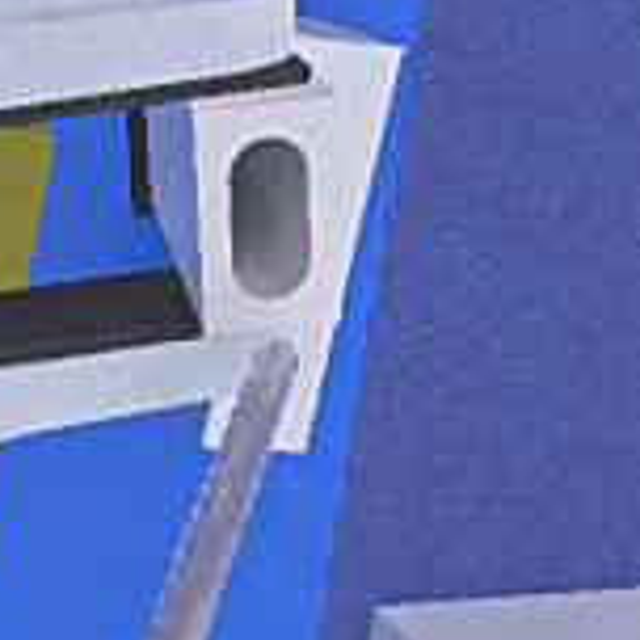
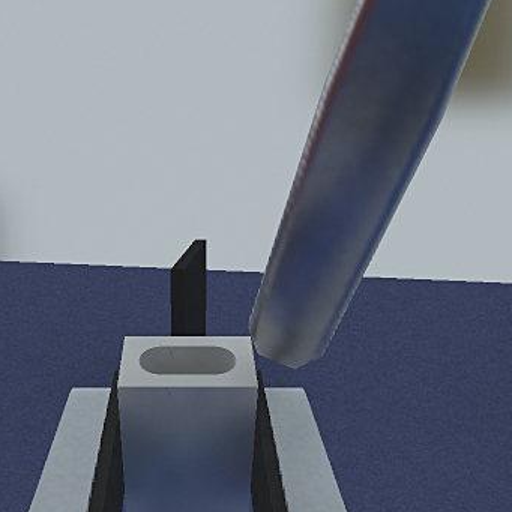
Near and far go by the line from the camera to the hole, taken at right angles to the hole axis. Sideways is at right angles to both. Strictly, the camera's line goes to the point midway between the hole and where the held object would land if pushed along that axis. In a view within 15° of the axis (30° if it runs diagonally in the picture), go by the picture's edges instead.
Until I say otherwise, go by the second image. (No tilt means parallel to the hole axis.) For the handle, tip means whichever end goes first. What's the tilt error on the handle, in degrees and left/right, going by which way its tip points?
8° left
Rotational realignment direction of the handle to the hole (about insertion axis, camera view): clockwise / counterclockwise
counterclockwise
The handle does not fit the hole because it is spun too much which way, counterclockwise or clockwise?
clockwise
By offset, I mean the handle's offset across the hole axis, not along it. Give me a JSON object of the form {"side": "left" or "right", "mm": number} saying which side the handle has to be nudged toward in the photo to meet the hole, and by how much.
{"side": "left", "mm": 10.9}
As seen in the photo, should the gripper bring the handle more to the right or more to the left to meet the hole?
It should bring it more to the left.
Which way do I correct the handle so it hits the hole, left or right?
left
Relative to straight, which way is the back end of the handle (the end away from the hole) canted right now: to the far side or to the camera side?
Camera side
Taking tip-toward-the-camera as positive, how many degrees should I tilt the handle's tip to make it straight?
19 degrees
